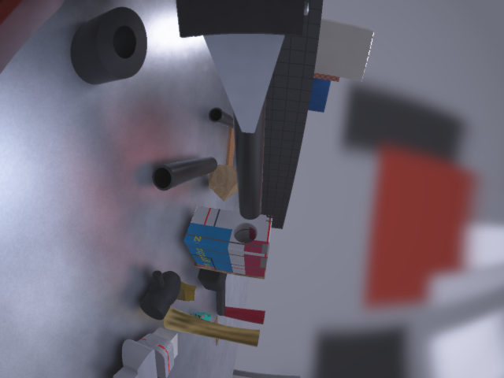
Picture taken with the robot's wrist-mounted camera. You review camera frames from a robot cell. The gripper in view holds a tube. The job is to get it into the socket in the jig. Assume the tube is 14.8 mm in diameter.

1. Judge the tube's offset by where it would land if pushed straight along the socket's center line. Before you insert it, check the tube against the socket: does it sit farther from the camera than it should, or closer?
Farther
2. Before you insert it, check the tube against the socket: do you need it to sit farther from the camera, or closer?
Closer
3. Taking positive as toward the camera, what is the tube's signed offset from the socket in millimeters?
-1.9 mm
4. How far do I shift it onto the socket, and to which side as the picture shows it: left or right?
4.0 mm to the left
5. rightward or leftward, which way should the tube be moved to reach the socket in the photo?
leftward
